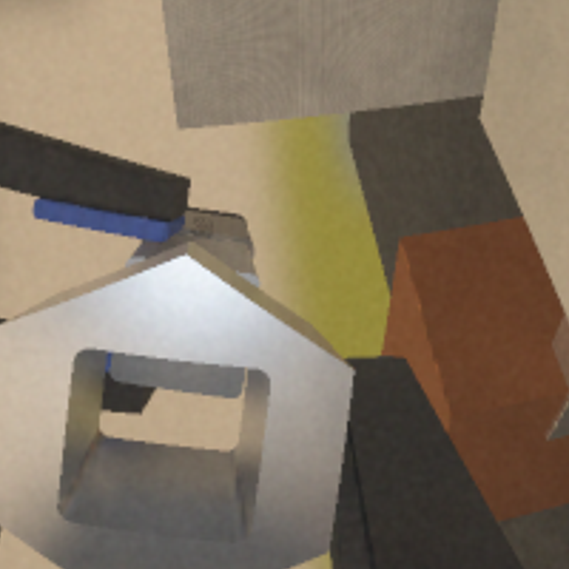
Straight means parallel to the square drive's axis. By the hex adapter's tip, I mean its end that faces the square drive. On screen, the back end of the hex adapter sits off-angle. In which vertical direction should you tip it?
Down
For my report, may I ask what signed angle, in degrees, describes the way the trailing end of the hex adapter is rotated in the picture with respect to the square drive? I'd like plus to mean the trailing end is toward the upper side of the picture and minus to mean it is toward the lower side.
+4.3°
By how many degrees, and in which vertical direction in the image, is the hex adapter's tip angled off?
4.3° down
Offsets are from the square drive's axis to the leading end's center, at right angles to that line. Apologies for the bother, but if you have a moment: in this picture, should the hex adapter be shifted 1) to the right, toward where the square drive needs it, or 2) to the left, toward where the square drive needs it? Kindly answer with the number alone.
1
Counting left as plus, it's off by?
0.8 mm
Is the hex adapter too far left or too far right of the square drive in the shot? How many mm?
Left, 0.8 mm
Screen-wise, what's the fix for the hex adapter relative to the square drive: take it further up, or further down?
Take it further up on the screen.
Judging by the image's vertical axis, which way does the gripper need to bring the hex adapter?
Up
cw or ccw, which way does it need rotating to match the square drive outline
cw
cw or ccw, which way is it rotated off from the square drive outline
ccw
